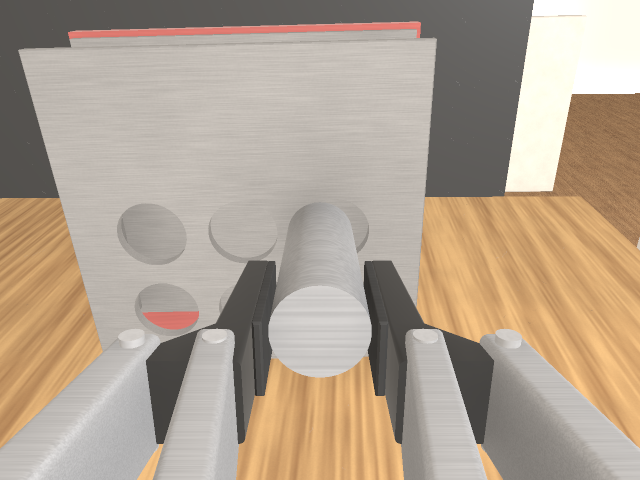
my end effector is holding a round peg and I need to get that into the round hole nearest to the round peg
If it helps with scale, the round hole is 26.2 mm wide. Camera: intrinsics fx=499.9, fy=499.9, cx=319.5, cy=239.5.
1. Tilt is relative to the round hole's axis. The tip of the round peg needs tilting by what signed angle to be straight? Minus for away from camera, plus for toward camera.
+8°
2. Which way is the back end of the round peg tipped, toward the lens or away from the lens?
Toward the lens
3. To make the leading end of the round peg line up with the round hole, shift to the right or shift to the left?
right
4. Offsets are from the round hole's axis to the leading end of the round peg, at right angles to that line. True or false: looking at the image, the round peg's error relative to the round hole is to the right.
False
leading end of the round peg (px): [320, 233]
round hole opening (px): [334, 231]
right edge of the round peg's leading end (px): [352, 232]
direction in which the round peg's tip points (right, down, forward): [0.00, -0.32, 0.95]
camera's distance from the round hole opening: 18.8 cm
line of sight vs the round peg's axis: 18°
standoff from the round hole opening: 1.9 mm
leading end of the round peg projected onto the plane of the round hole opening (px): [320, 231]
